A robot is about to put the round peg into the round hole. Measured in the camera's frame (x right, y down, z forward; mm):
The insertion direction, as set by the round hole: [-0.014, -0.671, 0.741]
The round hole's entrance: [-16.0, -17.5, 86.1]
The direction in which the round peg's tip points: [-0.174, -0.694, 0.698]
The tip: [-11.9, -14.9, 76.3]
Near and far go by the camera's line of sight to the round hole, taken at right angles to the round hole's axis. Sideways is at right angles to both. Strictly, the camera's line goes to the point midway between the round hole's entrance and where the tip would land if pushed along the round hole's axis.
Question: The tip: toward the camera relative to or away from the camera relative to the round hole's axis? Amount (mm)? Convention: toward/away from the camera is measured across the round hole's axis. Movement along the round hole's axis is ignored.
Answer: Toward, 5.5 mm

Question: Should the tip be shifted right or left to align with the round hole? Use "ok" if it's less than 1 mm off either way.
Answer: Left

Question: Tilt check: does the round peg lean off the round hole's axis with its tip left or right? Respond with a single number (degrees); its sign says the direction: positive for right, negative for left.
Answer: -9.6
